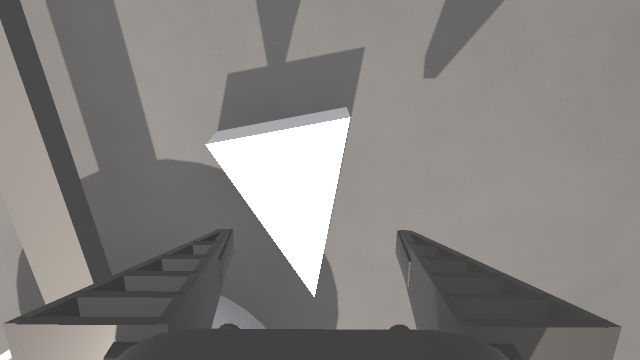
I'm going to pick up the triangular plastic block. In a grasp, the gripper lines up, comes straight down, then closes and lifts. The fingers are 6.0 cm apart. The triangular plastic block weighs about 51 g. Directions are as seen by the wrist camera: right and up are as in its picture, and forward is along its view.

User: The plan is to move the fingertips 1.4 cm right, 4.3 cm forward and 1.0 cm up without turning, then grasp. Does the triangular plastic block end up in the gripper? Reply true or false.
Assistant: false

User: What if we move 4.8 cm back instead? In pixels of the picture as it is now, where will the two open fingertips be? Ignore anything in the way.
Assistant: (198, 265) and (426, 266)
